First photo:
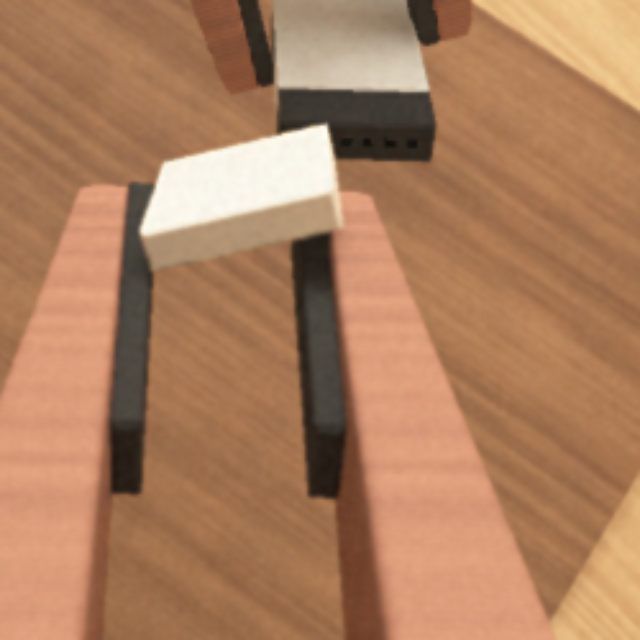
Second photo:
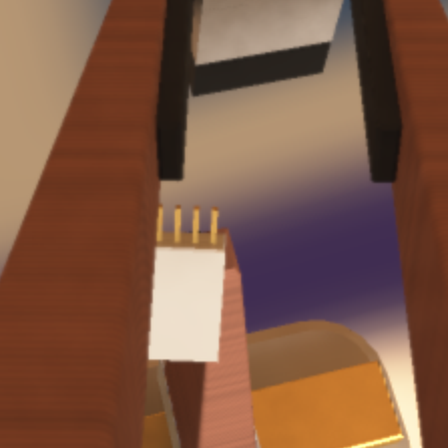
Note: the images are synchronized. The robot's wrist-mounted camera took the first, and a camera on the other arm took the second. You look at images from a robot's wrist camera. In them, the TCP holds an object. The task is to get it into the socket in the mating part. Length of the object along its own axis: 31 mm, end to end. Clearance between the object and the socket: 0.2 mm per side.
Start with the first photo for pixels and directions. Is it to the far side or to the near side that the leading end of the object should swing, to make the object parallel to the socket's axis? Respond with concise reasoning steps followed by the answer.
If it were straight, the object would be seen about 32° from end-on
It's seen about 13° from end-on
Its rear end leans 32 - 13 = 19° to the near side, so its leading end points to the far side
Answer: Near side

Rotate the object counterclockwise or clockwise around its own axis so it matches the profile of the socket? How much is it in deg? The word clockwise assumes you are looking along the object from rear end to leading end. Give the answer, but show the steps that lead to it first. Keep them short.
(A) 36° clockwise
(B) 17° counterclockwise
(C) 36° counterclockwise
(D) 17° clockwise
Across its leading end, its midline runs from x=187, y=160 to x=315, y=129
Matched to the socket, that would run from x=184, y=141 to x=316, y=148
So it's rolled about 17° counterclockwise
Answer: D

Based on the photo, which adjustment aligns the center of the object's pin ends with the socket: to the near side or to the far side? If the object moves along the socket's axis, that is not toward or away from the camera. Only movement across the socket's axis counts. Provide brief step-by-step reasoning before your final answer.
The first photo: leading end at x=250, y=145, socket at x=357, y=143
The second photo: leading end at x=169, y=206, socket at x=252, y=70
Let g be the gap along the axis, d the offset away from the first photo's camera, and s the offset to the right in the first photo
s ≈ -11.4 mm
In the first photo it looks -1.4 mm out along the axis: 0.54 g + 0.84 d + 0.05 s = -1.4
In the second photo it looks 20.5 mm out along the axis: 0.53 g - 0.81 d - 0.23 s = 20.5
Solving: g = 16.3 mm, d = -11.4 mm
Answer: Far side

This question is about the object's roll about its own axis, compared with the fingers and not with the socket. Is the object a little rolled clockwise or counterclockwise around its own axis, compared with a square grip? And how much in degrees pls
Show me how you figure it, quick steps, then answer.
Across its leading end, its midline runs from x=187, y=160 to x=315, y=129
Square in the fingers, that would run from x=184, y=142 to x=316, y=147
So it's rolled about 16° counterclockwise
Answer: Counterclockwise, 16°
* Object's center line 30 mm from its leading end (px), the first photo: x=241, y=227
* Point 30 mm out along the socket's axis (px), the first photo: x=380, y=306
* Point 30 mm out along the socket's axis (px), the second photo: x=233, y=172
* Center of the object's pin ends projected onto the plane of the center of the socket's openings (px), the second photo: x=173, y=151
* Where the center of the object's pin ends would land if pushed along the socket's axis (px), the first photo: x=247, y=66
